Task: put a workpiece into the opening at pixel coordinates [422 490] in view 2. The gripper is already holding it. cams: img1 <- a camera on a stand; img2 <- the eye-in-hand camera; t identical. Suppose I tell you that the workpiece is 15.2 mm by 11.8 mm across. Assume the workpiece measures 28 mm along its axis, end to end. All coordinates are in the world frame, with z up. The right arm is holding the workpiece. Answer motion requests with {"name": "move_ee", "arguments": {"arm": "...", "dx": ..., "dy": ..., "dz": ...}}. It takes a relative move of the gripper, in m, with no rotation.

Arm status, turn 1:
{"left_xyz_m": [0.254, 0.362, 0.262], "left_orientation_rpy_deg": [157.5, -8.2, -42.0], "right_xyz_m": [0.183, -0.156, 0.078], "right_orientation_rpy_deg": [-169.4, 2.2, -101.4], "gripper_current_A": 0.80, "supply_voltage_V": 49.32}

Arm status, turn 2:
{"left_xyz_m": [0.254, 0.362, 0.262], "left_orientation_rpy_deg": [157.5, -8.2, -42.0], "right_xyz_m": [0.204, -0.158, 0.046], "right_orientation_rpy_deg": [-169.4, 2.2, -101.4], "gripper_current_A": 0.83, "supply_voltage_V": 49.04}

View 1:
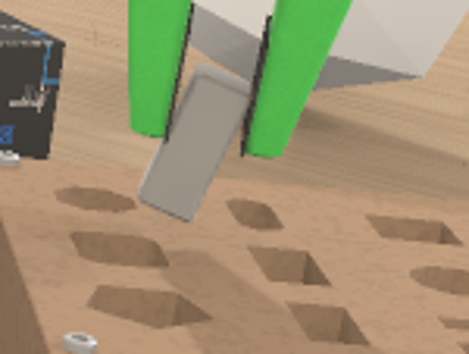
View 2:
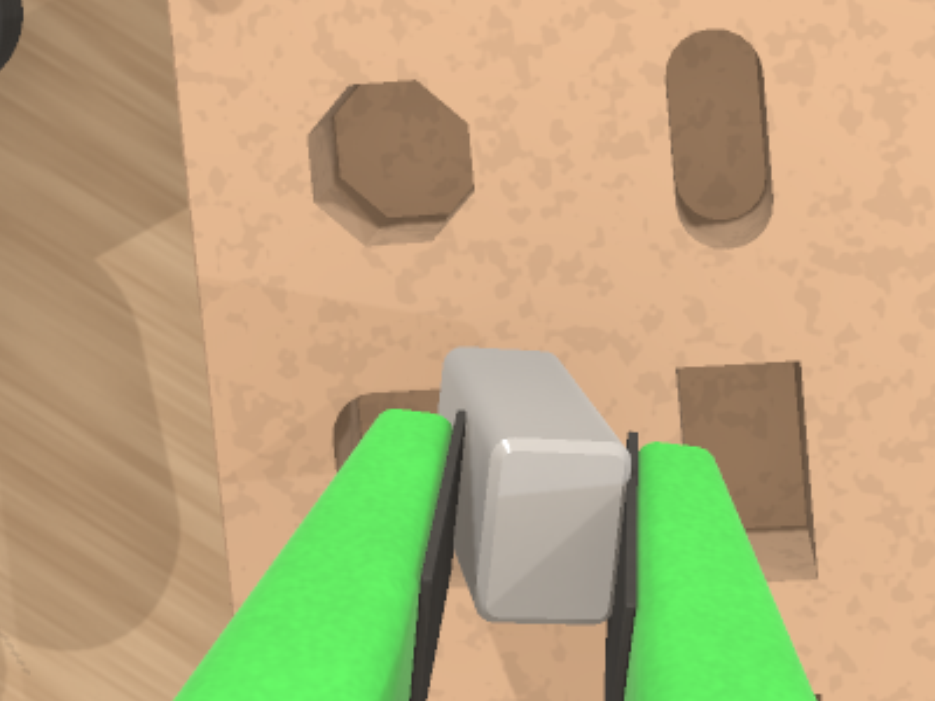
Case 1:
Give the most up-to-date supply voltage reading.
49.04 V
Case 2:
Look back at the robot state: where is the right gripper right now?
[0.204, -0.158, 0.046]
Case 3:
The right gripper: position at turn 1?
[0.183, -0.156, 0.078]
